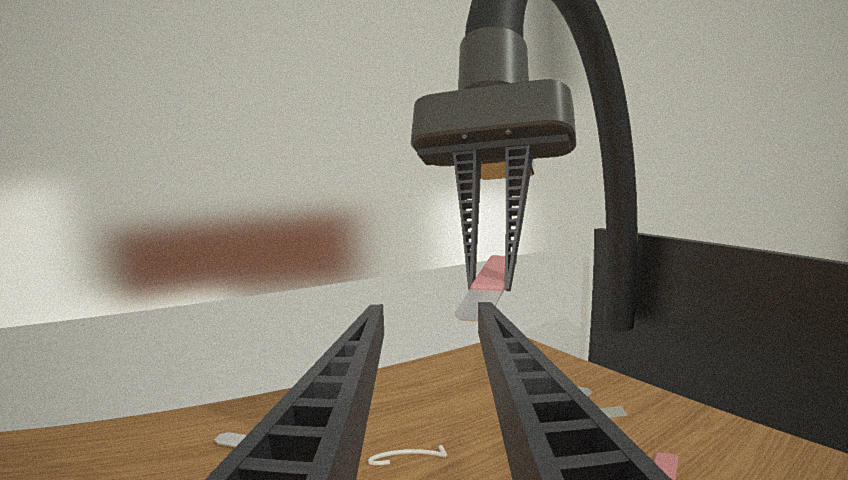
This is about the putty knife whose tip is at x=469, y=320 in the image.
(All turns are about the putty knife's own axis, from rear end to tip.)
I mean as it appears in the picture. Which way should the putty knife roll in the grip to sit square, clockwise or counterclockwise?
counterclockwise
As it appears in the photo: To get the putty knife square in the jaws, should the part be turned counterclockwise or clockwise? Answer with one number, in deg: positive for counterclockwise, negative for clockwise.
4
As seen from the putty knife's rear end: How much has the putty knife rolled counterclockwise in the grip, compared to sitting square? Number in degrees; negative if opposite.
4
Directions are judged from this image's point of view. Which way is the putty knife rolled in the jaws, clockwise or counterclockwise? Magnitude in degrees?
4° clockwise
